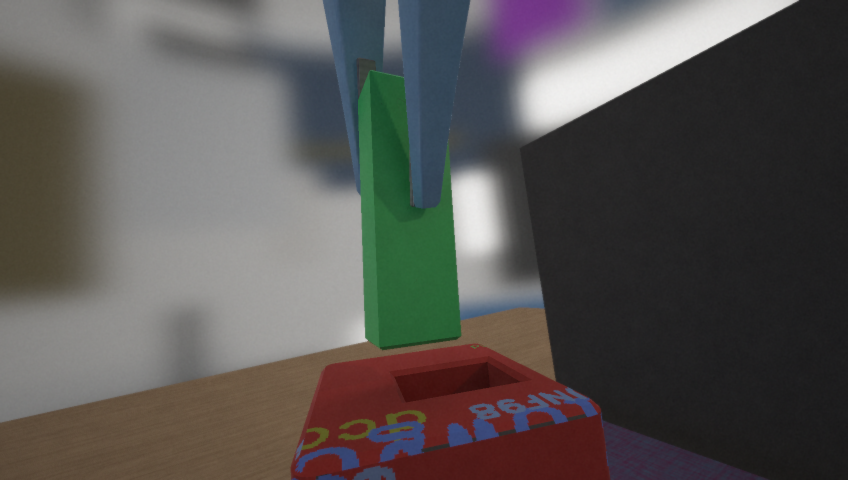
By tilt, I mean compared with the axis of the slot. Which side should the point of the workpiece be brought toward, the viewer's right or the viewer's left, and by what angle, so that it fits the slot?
The viewer's right, 2°
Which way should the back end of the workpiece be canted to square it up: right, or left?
It should be canted left.
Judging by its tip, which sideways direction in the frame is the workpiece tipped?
Left
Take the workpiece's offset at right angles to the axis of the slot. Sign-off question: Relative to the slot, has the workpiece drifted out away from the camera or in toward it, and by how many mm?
In toward the camera, 5.4 mm
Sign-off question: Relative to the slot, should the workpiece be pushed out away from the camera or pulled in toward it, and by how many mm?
Out away from the camera, 5.4 mm
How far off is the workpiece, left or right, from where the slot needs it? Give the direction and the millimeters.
9.0 mm left
